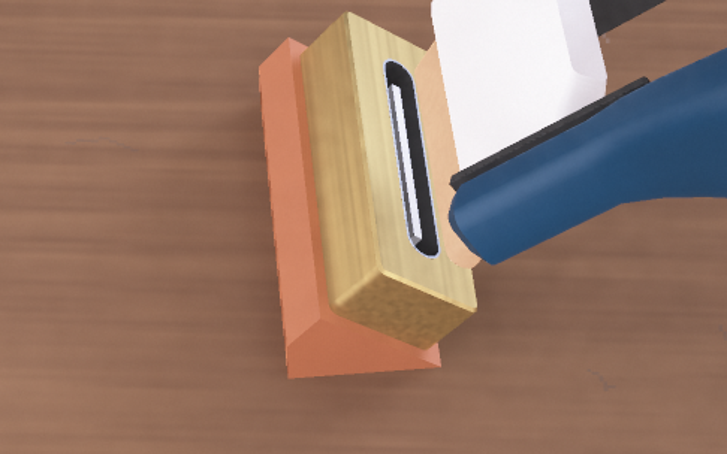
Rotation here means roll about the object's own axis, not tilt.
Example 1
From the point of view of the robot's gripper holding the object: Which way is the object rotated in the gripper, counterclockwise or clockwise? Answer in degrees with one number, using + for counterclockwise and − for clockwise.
21
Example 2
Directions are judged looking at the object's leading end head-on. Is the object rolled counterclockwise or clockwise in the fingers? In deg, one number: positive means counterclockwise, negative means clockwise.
-21
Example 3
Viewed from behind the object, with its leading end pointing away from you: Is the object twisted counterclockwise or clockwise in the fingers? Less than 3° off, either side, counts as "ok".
counterclockwise
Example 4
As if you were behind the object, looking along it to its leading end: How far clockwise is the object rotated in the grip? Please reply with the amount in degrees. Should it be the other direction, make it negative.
-21
